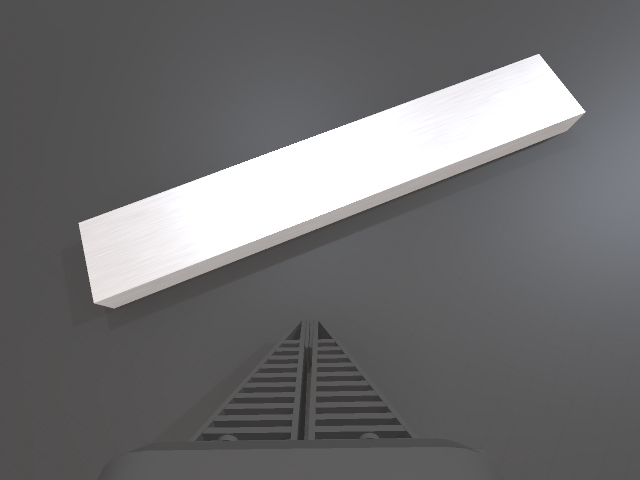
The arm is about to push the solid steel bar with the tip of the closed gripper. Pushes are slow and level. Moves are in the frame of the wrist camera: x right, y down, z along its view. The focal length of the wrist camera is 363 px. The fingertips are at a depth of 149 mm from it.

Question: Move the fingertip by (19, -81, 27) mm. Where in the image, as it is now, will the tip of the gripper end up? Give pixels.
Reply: (351, 150)

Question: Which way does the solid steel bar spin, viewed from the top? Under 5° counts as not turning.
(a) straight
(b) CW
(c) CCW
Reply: a

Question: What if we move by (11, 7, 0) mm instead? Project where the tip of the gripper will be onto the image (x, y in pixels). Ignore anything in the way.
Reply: (337, 348)

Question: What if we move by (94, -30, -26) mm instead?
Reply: (588, 262)
